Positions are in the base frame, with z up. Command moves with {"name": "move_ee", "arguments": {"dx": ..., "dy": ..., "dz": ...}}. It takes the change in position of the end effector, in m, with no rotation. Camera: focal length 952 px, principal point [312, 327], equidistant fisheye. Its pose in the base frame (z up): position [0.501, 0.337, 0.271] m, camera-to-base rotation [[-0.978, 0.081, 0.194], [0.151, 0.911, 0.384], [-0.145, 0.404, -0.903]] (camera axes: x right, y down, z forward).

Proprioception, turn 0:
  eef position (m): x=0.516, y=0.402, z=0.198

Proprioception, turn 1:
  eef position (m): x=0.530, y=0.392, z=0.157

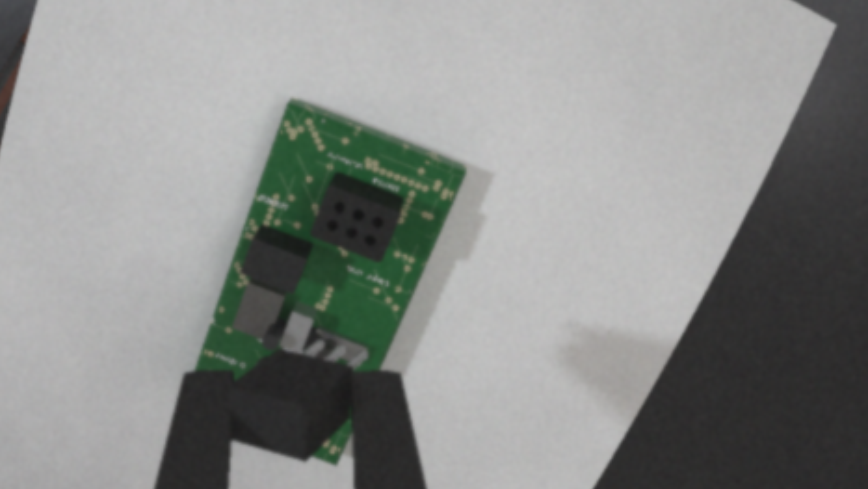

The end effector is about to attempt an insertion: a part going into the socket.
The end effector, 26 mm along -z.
{"name": "move_ee", "arguments": {"dx": 0.000, "dy": 0.000, "dz": -0.026}}
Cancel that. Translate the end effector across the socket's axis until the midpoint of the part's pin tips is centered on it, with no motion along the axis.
{"name": "move_ee", "arguments": {"dx": -0.001, "dy": -0.012, "dz": 0.000}}
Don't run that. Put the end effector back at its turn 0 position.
{"name": "move_ee", "arguments": {"dx": -0.014, "dy": 0.010, "dz": 0.041}}
